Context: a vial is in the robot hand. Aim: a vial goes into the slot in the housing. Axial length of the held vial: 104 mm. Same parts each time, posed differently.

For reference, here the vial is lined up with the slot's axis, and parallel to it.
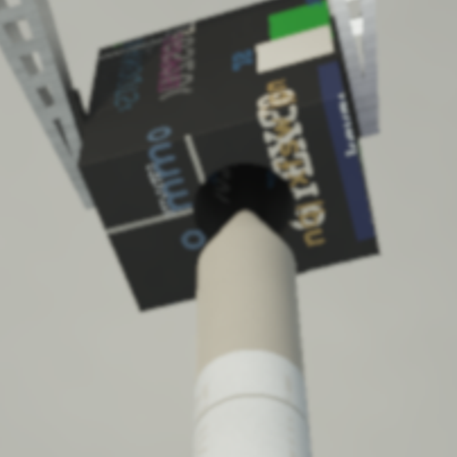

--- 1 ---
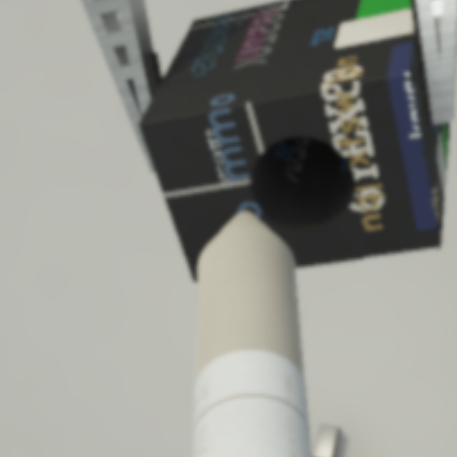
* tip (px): [245, 221]
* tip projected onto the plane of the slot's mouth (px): [250, 206]
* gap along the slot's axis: 6 mm

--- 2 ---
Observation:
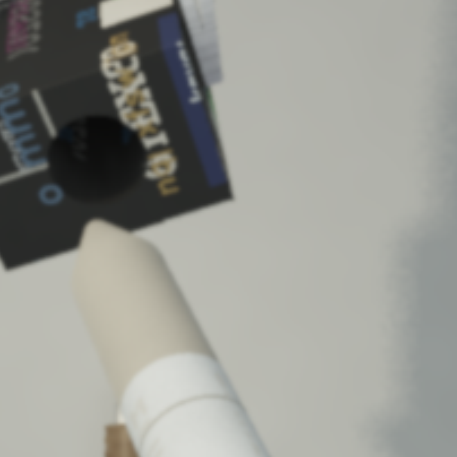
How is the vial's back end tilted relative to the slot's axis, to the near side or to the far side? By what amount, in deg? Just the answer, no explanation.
0 degrees
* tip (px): [96, 230]
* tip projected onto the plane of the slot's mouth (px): [94, 175]
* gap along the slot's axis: 21 mm

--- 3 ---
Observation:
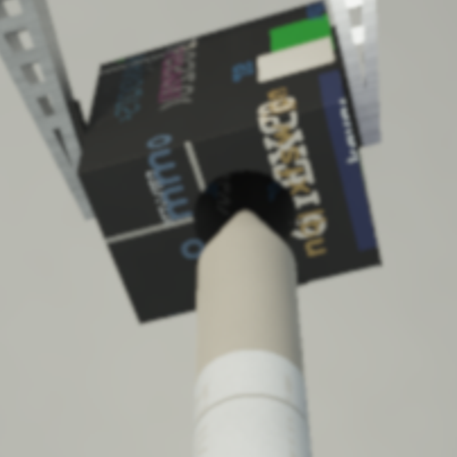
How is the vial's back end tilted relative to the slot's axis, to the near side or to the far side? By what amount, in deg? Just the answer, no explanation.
3 degrees to the far side
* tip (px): [245, 221]
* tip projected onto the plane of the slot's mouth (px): [245, 217]
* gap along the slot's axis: 2 mm

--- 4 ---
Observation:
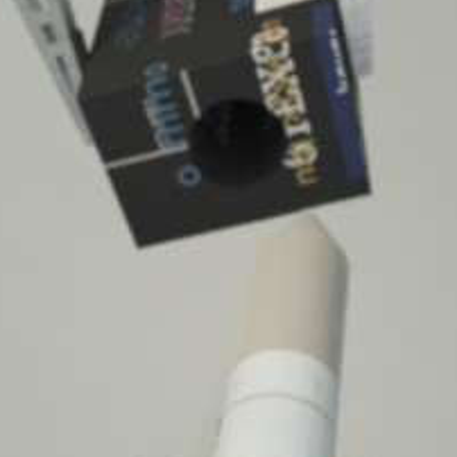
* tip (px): [307, 222]
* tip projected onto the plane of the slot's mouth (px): [305, 173]
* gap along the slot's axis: 19 mm

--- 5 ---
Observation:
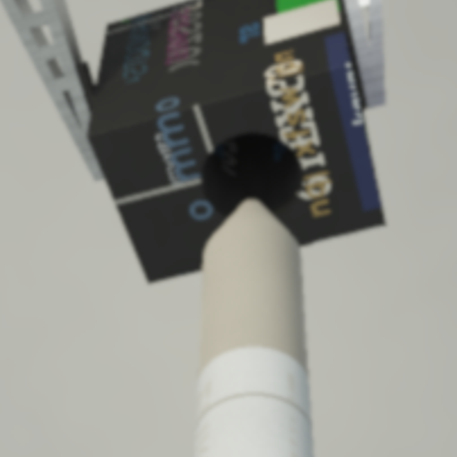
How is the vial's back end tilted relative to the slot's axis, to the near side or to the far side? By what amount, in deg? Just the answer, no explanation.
2 degrees to the far side
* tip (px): [251, 209]
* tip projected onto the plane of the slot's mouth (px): [250, 181]
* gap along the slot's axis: 11 mm
